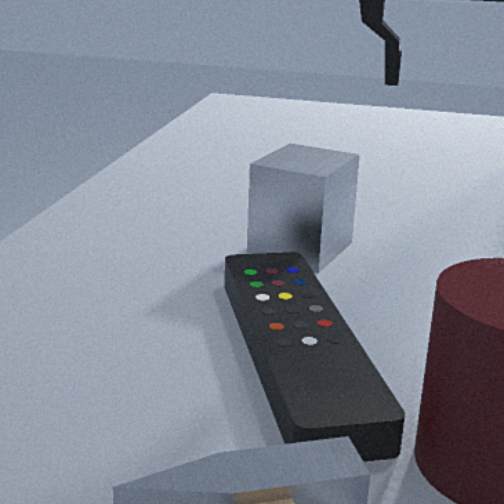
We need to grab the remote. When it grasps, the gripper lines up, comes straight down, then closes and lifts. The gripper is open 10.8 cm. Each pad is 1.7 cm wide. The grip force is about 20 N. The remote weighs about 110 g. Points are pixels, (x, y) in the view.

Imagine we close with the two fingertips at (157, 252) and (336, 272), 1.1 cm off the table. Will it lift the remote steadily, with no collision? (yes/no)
no
